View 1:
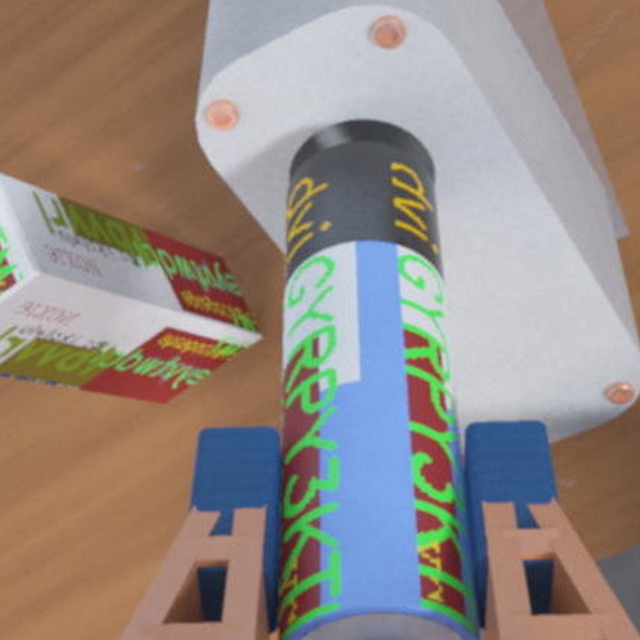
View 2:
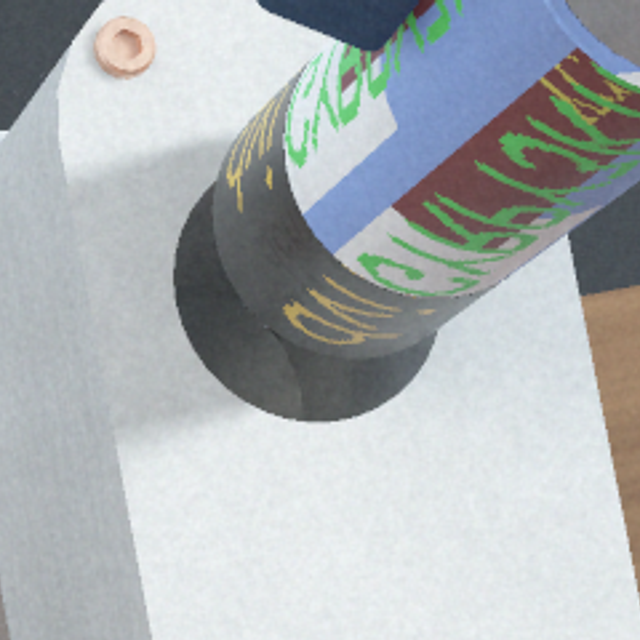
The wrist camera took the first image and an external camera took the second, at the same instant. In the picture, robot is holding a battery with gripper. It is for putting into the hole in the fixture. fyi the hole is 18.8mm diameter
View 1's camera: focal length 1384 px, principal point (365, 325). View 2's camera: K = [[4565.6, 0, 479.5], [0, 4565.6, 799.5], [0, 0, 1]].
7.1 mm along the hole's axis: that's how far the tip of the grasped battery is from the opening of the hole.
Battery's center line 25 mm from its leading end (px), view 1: (366, 344)

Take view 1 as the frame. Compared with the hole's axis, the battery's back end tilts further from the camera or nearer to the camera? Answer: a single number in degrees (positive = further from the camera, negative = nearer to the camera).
1

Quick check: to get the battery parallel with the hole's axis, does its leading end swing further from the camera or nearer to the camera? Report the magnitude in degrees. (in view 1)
1° further
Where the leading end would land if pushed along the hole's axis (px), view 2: (316, 251)
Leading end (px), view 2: (345, 223)
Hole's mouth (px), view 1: (362, 179)

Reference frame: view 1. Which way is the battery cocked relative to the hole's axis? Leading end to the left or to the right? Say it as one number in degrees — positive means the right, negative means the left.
-1

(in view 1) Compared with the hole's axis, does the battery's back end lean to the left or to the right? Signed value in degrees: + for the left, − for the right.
-1
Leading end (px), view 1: (361, 198)
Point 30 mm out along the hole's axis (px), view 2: (439, 162)
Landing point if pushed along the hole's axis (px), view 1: (360, 163)
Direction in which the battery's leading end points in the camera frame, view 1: [-0.03, -0.71, 0.71]
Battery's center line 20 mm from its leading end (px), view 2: (435, 146)

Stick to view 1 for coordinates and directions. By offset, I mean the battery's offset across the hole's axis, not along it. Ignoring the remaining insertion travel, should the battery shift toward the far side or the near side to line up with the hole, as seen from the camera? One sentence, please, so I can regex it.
It should shift toward the far side.

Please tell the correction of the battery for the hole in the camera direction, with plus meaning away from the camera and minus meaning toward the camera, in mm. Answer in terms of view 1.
+2.5 mm
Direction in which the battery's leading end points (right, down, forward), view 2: [-0.30, 0.12, 0.95]
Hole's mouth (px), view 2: (309, 286)
